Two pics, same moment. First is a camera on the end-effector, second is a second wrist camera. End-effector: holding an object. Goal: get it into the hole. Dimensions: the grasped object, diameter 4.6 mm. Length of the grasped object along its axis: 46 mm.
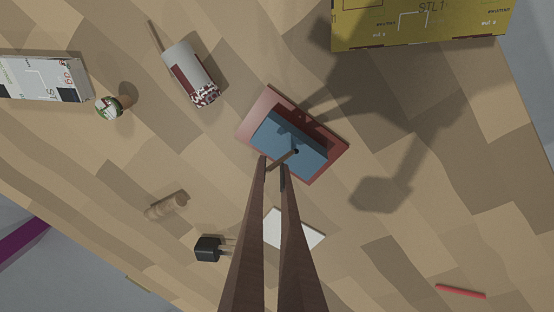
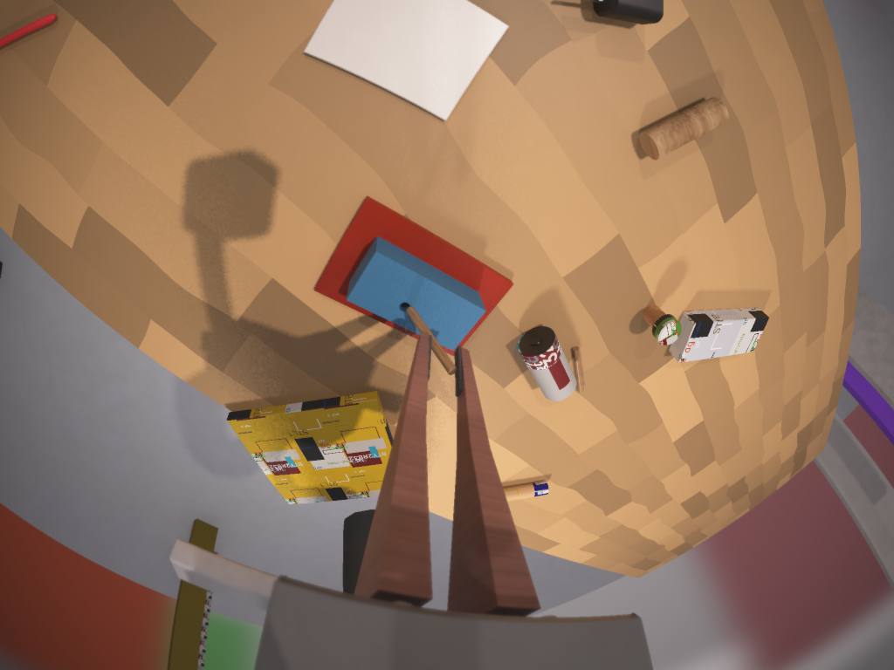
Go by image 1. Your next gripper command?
Swing the object's tail end 21 deg to the right and 7 deg further from the camera, pivoting on its tip. Shift the object 2.8 mm to the right. Then push it straight in.
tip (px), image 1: (292, 151)
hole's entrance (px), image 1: (295, 151)
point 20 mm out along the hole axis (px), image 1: (294, 162)
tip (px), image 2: (410, 310)
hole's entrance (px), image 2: (404, 307)
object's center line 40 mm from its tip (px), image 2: (446, 362)
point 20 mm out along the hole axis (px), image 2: (406, 328)
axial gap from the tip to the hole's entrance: 2.5 mm
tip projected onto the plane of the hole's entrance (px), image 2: (410, 307)
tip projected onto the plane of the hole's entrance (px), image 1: (292, 150)
